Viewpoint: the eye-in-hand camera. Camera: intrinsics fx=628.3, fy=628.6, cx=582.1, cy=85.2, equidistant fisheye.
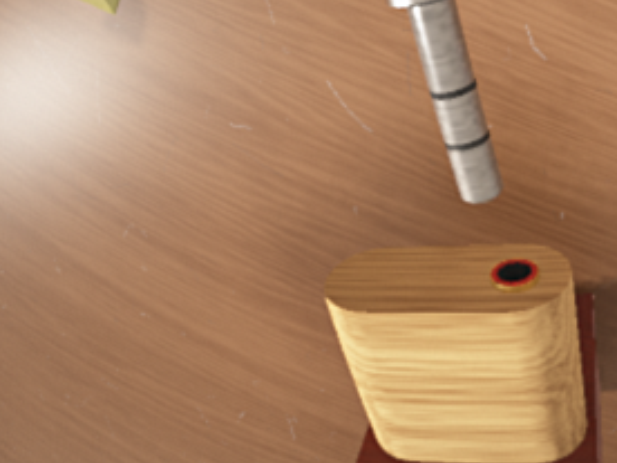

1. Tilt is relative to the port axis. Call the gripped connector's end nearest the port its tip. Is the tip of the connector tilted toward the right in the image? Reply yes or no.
yes

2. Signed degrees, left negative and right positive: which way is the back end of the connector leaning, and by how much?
-7.1°

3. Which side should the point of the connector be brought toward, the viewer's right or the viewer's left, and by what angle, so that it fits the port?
The viewer's left, 7.1°

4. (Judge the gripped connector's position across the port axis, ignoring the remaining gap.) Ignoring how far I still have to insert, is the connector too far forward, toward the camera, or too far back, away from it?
It's too far forward.

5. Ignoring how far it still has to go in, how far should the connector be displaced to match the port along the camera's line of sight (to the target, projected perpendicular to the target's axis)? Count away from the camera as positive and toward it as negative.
+18 mm

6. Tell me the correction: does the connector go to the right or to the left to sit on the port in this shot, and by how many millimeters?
To the right, 3 millimeters
